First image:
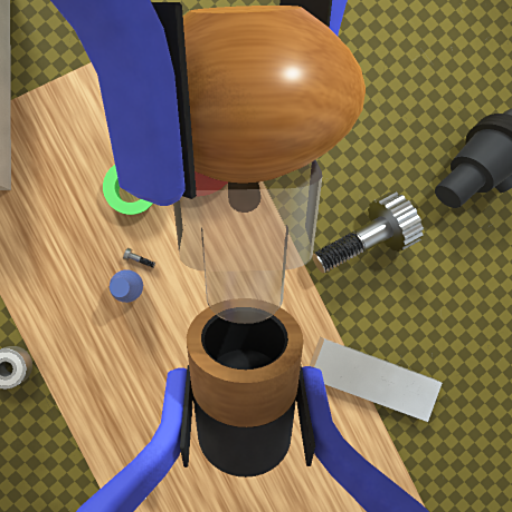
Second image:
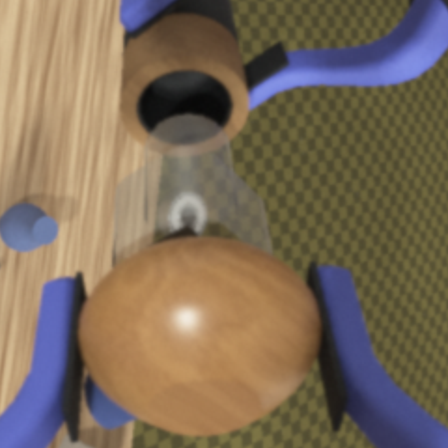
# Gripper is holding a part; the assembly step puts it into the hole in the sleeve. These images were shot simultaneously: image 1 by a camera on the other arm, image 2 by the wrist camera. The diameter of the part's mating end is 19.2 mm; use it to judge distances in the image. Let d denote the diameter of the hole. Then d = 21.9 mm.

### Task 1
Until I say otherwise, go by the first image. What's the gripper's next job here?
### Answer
It's lined up and straight, so guide it straight in.
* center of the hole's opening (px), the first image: [244, 335]
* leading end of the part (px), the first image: [244, 298]
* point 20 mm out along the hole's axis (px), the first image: [244, 276]
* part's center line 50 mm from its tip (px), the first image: [244, 83]
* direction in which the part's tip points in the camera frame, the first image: [0.03, 0.81, 0.59]
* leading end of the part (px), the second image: [187, 145]
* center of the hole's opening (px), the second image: [184, 109]
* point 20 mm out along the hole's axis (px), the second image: [188, 166]
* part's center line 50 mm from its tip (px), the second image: [200, 344]
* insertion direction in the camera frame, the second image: [-0.02, -0.63, 0.77]
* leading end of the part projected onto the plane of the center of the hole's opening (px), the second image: [184, 109]
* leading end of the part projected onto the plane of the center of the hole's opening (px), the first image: [244, 335]
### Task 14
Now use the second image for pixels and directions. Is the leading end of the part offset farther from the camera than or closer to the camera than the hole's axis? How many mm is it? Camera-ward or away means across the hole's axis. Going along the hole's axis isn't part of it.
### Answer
0.0 mm
